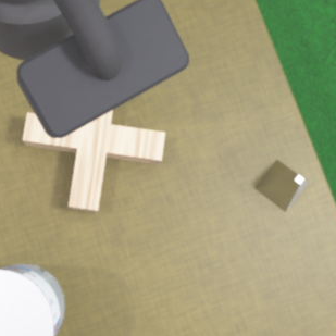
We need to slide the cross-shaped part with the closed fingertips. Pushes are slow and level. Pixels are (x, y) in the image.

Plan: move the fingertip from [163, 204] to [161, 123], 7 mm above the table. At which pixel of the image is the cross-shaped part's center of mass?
[94, 139]

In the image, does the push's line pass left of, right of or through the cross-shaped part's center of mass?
Right of it

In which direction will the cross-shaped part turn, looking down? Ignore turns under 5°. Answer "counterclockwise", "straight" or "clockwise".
counterclockwise
